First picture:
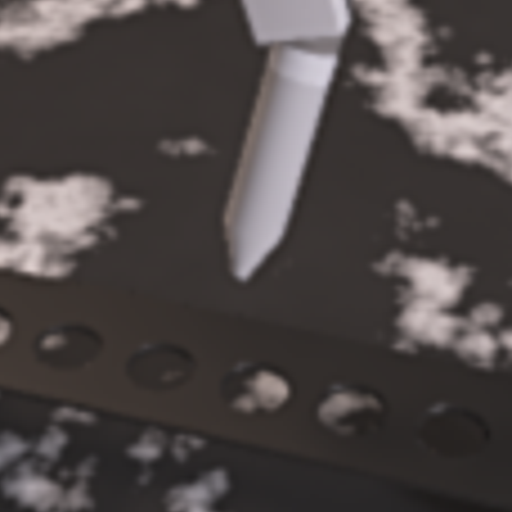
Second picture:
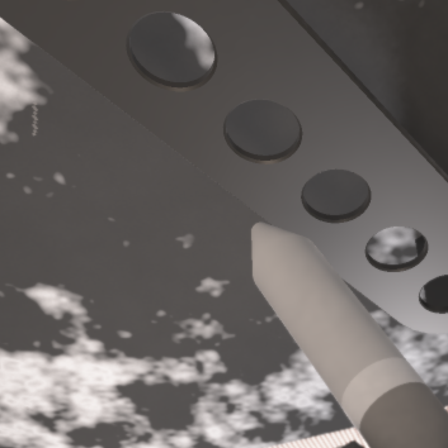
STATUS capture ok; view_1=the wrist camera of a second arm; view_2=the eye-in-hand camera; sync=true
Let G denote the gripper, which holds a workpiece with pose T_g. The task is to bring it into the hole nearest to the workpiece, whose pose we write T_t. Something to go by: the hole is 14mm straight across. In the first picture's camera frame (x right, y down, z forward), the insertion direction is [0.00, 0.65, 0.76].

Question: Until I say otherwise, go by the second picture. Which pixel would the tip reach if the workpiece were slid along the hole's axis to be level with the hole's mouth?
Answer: (255, 121)
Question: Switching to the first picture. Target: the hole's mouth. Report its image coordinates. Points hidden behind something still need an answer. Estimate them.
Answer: (254, 387)
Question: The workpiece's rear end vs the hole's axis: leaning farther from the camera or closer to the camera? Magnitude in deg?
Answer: farther, 17°
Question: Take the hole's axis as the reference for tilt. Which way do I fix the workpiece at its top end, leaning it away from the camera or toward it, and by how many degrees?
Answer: Toward the camera, 17°
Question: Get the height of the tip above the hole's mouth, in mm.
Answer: 29.2 mm
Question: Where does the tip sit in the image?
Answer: (239, 274)
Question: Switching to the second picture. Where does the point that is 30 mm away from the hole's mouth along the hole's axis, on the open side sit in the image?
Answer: (267, 243)
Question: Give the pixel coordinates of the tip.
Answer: (259, 229)
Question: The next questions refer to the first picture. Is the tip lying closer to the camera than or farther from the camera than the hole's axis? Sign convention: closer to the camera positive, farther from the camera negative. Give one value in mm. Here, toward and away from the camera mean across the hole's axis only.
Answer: -1.7
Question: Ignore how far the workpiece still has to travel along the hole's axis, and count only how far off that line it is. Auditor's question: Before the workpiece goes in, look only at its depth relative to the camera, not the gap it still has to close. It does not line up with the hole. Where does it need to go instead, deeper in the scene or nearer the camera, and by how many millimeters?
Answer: Nearer the camera, 1.7 mm
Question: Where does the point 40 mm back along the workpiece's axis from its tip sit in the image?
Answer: (297, 76)
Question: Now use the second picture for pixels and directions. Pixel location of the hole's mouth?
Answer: (263, 132)
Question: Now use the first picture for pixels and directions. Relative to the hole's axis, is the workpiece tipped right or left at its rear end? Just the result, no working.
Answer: right
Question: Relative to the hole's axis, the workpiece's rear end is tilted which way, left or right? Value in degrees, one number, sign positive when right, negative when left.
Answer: 17
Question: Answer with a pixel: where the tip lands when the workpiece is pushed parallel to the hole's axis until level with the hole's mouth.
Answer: (243, 382)
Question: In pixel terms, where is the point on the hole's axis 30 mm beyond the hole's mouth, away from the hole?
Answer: (251, 276)
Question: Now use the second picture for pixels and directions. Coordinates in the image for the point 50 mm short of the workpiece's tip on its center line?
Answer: (411, 433)
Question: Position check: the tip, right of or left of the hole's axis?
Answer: left
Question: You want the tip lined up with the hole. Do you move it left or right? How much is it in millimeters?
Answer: right, 1.3 mm
